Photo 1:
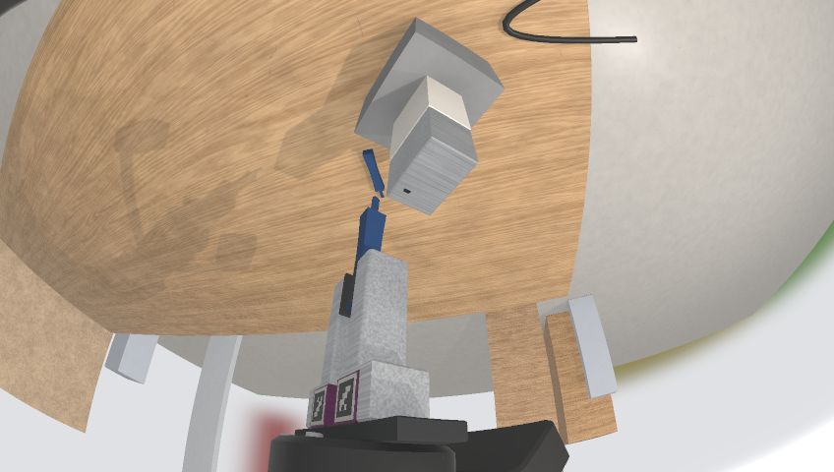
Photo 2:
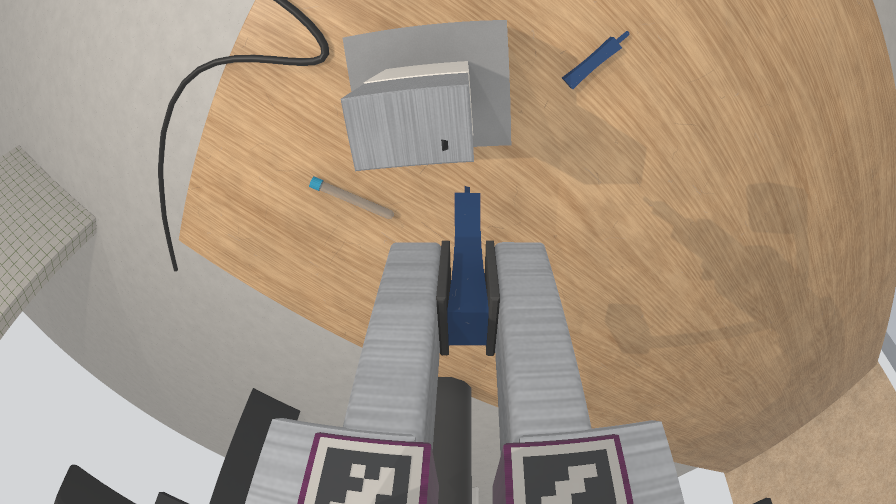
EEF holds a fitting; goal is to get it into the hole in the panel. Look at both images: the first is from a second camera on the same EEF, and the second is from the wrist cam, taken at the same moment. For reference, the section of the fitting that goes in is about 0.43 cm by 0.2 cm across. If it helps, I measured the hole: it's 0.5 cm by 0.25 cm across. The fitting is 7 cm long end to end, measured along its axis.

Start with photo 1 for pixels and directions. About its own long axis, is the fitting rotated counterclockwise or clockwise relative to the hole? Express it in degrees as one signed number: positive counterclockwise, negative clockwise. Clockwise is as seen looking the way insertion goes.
-4

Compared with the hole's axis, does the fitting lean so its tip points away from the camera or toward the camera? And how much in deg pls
0°

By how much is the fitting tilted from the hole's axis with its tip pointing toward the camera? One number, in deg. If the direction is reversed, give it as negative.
0

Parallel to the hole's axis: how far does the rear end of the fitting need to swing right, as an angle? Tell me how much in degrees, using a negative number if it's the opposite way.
0
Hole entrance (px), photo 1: (406, 191)
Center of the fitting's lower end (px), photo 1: (375, 197)
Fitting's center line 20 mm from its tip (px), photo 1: (372, 223)
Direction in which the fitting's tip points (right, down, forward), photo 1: [0.00, -0.76, 0.65]
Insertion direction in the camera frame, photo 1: [0.00, -0.76, 0.65]
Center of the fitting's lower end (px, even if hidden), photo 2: (467, 188)
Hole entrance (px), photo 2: (444, 145)
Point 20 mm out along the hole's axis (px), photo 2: (441, 164)
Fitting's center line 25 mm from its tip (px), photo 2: (467, 222)
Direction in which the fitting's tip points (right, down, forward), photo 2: [0.04, -0.59, 0.81]
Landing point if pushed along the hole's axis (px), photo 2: (466, 180)
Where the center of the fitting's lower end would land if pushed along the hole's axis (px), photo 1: (376, 188)
